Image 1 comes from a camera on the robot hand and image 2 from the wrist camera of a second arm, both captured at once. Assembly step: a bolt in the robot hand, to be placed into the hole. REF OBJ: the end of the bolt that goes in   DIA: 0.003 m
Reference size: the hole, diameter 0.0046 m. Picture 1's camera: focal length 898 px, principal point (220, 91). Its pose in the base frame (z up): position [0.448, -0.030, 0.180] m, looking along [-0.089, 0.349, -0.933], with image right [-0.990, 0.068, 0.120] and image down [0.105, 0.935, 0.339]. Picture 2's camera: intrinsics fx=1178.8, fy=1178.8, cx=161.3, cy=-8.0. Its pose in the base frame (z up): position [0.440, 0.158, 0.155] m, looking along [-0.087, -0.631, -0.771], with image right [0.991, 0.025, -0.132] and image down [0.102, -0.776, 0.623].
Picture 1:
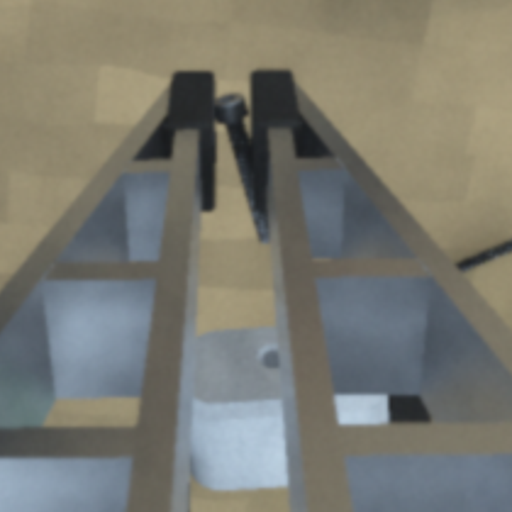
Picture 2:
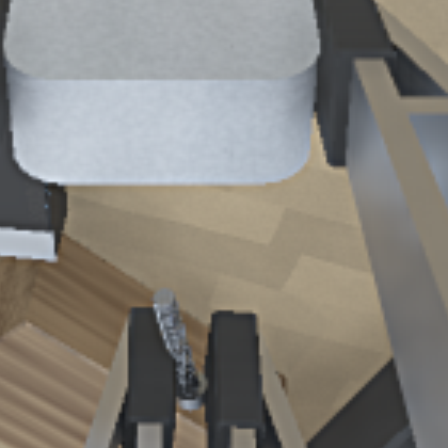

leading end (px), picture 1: (268, 238)
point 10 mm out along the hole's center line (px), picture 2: (168, 185)
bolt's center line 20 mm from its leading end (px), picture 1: (232, 115)
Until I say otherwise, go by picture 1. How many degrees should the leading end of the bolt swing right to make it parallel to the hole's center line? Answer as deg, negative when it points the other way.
-10
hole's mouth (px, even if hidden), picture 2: (169, 122)
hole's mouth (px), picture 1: (274, 355)
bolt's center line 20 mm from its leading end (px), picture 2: (189, 385)
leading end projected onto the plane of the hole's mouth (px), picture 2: (163, 148)
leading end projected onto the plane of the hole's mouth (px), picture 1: (279, 374)
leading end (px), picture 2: (163, 297)
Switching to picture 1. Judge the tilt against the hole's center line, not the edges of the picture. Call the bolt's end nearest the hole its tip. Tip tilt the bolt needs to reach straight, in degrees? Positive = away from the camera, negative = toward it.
+4°
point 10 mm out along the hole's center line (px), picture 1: (270, 305)
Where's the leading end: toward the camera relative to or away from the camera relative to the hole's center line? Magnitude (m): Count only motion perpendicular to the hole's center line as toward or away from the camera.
toward, 0.0044 m
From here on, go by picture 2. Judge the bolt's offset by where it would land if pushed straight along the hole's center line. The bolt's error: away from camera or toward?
Toward the camera.
